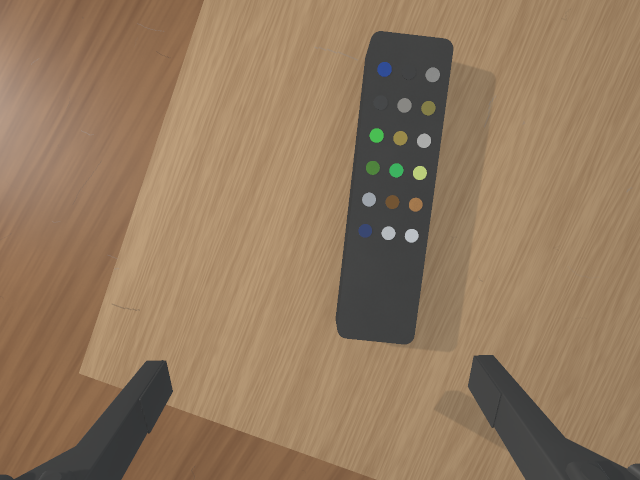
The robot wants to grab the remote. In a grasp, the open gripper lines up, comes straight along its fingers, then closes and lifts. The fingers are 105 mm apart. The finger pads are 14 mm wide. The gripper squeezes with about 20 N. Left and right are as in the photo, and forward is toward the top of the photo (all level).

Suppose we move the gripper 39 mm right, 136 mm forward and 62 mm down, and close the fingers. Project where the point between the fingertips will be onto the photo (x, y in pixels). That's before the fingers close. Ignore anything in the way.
(396, 56)

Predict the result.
It's held firmly, and lifts cleanly.

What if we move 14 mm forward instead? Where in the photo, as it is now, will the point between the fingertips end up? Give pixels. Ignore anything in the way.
(320, 335)

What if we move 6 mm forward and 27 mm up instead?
(321, 406)

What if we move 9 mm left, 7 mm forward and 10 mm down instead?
(297, 342)
